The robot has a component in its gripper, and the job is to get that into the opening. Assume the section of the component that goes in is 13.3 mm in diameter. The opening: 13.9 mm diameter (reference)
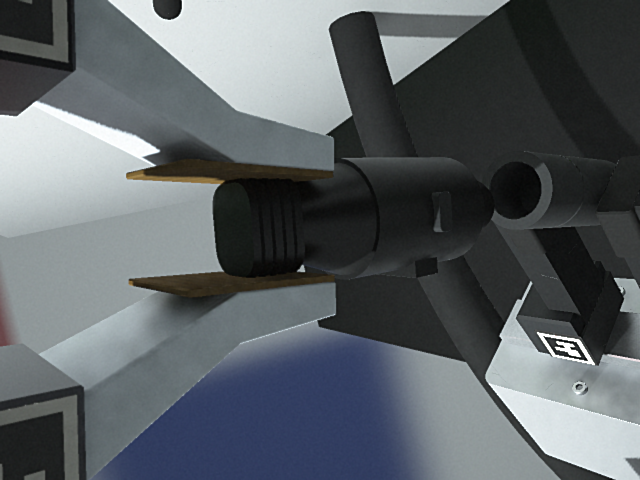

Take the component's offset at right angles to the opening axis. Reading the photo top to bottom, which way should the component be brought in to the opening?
Toward the top
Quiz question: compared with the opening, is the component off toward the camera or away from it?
Away from it
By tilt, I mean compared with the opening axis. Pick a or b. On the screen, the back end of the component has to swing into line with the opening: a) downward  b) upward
b
